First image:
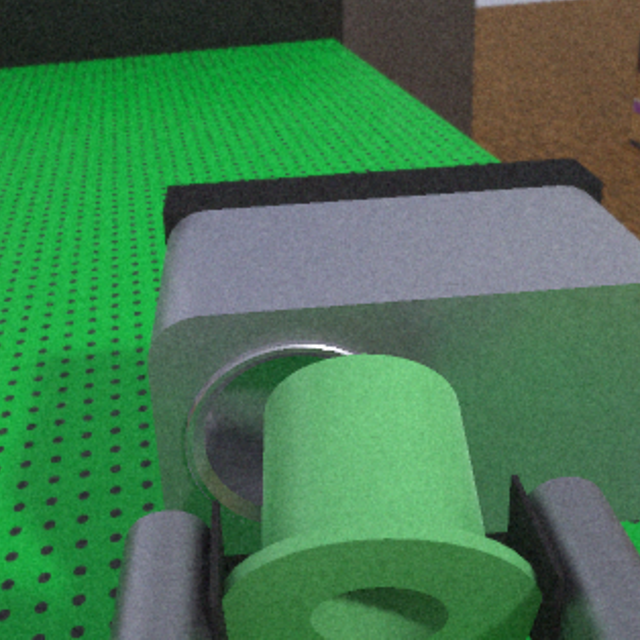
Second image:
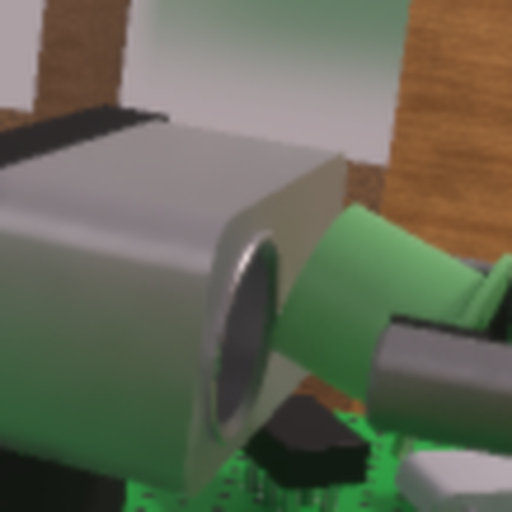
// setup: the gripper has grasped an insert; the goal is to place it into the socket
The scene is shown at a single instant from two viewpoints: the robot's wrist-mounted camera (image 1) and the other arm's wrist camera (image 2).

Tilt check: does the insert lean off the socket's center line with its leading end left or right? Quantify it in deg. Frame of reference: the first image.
right, 6°
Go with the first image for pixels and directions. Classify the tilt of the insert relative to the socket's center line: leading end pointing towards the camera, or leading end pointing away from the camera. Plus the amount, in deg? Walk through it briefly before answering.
Leading end at (361, 416)
30 mm back along its center line: (378, 607)
If it were straight, that would be at (396, 562)
The difference has a component of 51.6 px away from the camera
At about 5.69 px/mm, that's 51.6 / 5.69 = 9.1 mm
Its tail end leans asin(9.1 / 30) = 18° that way, so its leading end points towards the camera
Final answer: towards, 18°
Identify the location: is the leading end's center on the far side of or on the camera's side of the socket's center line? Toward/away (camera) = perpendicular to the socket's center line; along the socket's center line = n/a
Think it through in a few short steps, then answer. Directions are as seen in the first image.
The first image: leading end at (361, 416), socket at (298, 443)
The second image: leading end at (315, 278), socket at (249, 339)
Let g be the gap along the axis, d the offset away from the first image's camera, and s the offset to the right in the first image
s ≈ 11.4 mm
In the first image it looks -3.0 mm out along the axis: 0.63 g + 0.77 d - 0.05 s = -3.0
In the second image it looks 9.8 mm out along the axis: 0.97 g + 0.1 d + 0.22 s = 9.8
Solving: g = 8.6 mm, d = -10.2 mm
Final answer: camera's side
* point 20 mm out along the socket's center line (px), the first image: (308, 528)
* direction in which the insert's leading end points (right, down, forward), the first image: [0.00, -0.61, 0.79]
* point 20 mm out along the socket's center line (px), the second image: (353, 361)
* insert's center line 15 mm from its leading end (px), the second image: (383, 317)
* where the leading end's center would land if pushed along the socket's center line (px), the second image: (272, 269)
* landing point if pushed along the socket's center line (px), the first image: (353, 384)
